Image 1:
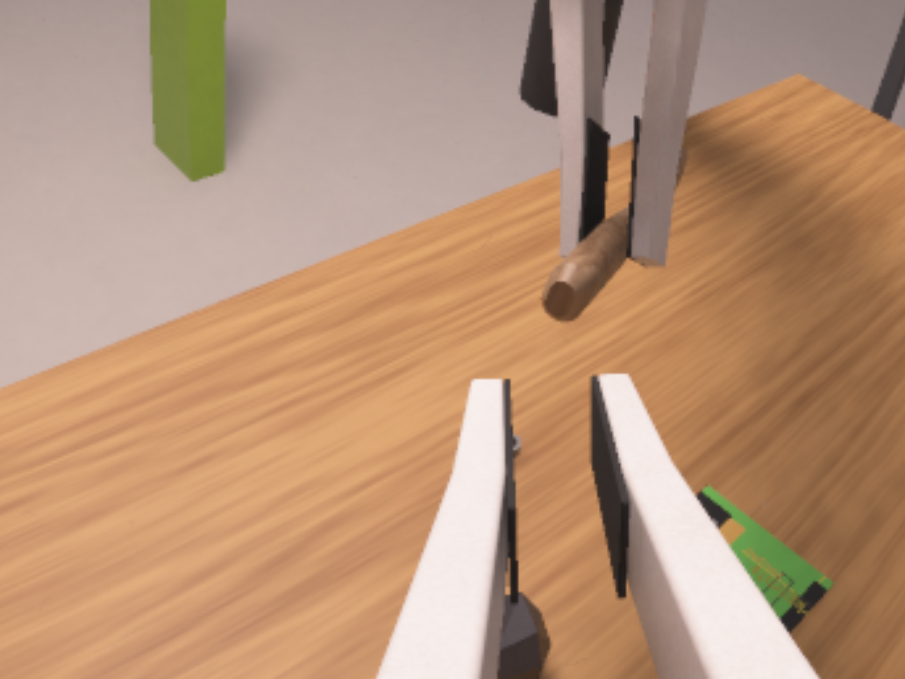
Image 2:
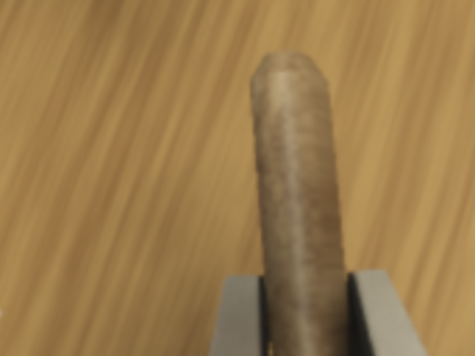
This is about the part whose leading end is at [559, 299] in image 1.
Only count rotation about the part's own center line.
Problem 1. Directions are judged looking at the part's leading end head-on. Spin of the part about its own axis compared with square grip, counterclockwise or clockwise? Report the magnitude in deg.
29° clockwise
